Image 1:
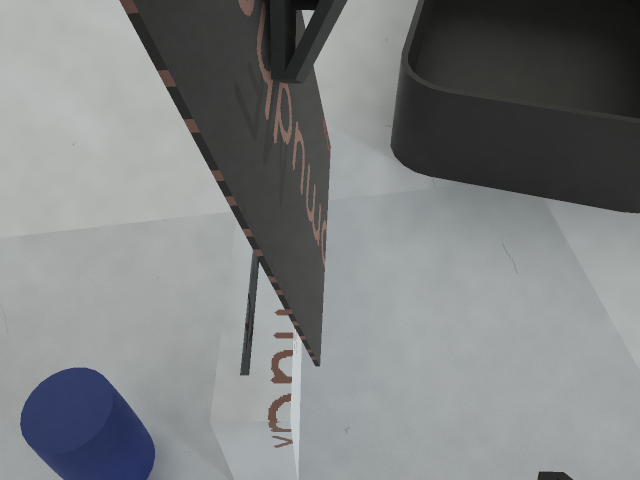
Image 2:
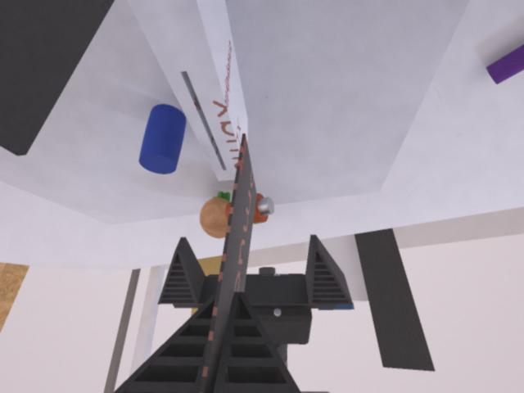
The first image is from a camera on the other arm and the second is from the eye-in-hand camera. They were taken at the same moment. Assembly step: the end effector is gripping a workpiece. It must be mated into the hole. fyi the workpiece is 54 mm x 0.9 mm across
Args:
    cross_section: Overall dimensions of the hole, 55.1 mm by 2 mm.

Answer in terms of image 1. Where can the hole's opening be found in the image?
(254, 271)

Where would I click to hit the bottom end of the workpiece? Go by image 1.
(324, 244)

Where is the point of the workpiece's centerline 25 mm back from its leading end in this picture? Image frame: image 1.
(303, 176)

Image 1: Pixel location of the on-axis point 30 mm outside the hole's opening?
(240, 185)

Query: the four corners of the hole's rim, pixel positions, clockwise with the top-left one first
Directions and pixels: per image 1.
(258, 191), (265, 191), (249, 373), (240, 373)

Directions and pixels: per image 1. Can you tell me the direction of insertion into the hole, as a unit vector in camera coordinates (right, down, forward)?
[0.00, 0.63, 0.77]

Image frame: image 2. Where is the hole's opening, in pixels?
(209, 133)

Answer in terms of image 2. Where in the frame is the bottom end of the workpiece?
(251, 171)

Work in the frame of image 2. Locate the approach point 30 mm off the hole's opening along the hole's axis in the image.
(202, 197)

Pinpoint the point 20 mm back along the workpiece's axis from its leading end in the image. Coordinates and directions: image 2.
(244, 220)

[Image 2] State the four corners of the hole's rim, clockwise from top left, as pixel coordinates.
(180, 73), (187, 72), (226, 169), (223, 170)

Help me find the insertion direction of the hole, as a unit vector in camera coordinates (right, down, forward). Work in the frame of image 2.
[-0.02, -0.89, 0.46]

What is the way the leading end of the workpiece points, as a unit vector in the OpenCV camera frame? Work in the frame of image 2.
[0.12, -0.95, 0.30]

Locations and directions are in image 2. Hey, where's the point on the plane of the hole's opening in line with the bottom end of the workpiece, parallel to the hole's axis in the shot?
(251, 139)

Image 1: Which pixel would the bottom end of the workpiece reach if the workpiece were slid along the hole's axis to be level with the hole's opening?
(324, 288)

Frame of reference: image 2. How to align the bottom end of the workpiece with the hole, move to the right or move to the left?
left

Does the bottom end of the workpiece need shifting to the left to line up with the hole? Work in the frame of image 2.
yes

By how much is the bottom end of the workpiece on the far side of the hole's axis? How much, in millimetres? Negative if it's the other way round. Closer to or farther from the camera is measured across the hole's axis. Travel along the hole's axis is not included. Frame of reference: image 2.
+0.8

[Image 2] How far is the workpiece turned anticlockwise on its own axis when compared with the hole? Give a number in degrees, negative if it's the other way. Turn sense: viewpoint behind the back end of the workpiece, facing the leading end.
-3.4

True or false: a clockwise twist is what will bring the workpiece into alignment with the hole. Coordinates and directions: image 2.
False

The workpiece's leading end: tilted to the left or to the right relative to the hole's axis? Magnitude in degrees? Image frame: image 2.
6.2° right

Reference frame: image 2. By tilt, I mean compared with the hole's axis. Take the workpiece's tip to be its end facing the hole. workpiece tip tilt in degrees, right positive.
6.2

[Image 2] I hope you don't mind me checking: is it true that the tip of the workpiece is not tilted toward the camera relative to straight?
No

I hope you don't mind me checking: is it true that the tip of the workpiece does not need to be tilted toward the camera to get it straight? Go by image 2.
Yes
